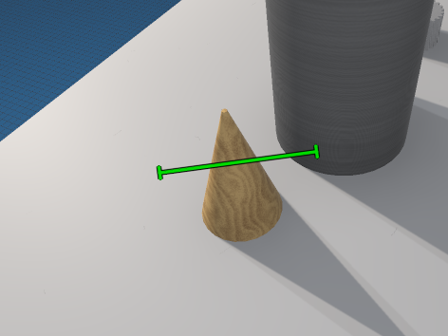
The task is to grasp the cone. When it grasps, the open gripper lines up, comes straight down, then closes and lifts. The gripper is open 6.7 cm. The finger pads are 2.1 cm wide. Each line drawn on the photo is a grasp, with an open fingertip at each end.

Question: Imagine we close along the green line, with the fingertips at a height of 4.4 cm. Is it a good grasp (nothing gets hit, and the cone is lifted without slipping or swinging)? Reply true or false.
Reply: true
